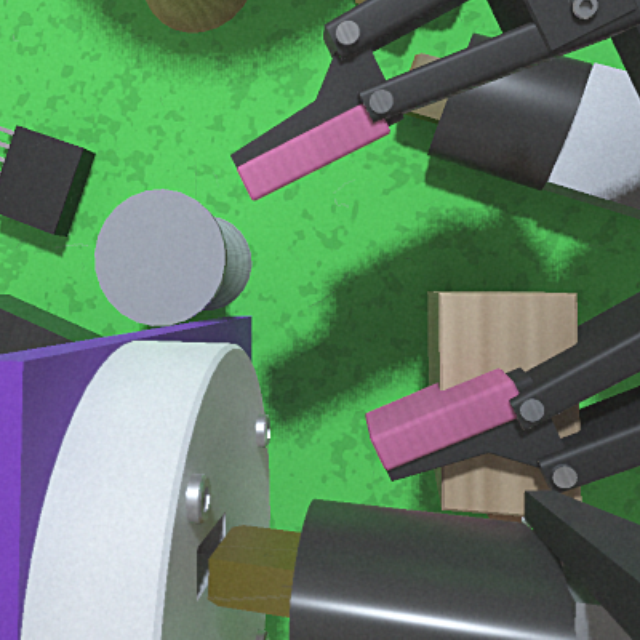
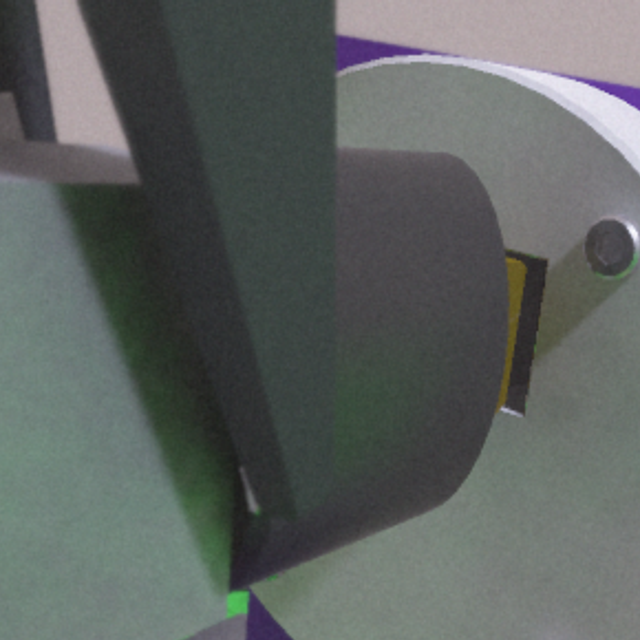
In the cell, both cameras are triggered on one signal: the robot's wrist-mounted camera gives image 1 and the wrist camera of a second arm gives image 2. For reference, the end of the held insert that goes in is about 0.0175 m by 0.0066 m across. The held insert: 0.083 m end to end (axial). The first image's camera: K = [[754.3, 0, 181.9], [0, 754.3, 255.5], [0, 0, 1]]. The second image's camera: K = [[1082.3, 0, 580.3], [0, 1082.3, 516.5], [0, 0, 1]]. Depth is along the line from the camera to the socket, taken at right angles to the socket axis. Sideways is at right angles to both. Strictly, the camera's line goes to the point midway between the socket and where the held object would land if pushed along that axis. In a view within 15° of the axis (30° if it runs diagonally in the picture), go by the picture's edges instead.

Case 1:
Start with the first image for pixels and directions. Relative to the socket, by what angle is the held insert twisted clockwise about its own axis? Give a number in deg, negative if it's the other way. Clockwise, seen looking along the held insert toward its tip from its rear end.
1
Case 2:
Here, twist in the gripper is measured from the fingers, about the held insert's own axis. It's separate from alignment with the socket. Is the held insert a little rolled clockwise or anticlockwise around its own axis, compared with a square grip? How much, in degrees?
clockwise, 3 degrees
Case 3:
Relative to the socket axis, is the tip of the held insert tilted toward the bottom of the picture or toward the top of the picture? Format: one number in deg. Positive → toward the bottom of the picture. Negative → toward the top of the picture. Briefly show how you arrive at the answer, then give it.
Tip at (220, 561)
50 mm back along its center line: (571, 611)
If it were straight, that would be at (572, 601)
The difference has a component of 9.7 px toward the bottom of the picture
At about 7.92 px/mm, that's 9.7 / 7.92 = 1.2 mm
Its rear end leans asin(1.2 / 50) = 1° that way, so its tip points toward the top of the picture
=> -1
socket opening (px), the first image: (212, 553)
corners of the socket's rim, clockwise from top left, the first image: (225, 513), (224, 556), (197, 598), (197, 549)
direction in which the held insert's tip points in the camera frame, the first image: [-0.96, -0.03, 0.28]
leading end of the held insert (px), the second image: (494, 329)
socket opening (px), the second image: (507, 332)
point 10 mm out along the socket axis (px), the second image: (460, 342)
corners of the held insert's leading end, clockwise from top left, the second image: (482, 255), (526, 267), (505, 401), (464, 387)
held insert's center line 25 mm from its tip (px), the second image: (351, 357)
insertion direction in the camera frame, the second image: [0.46, -0.26, 0.85]
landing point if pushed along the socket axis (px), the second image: (500, 328)
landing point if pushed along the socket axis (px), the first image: (211, 560)
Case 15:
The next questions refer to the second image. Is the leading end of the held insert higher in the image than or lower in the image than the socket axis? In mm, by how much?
higher, 0.6 mm
